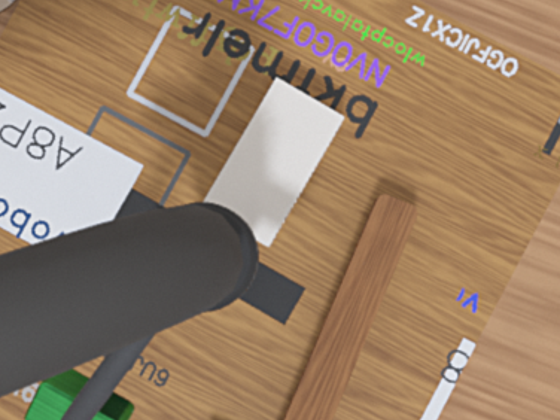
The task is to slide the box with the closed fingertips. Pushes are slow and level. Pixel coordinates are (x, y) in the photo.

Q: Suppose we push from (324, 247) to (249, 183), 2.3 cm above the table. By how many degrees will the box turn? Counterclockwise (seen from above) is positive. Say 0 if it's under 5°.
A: -37
